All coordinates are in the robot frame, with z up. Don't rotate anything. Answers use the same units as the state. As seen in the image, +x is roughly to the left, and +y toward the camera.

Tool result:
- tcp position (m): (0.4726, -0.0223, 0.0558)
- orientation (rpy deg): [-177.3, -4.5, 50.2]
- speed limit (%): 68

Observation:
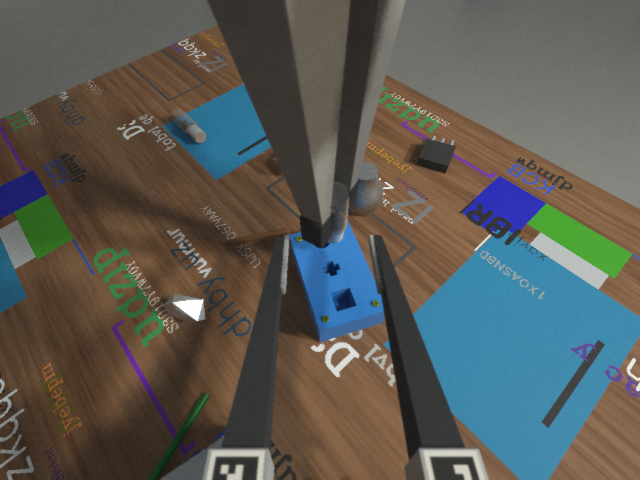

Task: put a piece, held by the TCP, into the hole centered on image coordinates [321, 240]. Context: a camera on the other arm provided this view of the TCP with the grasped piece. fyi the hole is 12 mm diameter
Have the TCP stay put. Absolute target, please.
(0.4726, -0.0223, 0.0558)
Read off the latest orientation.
[-177.3, -4.5, 50.2]
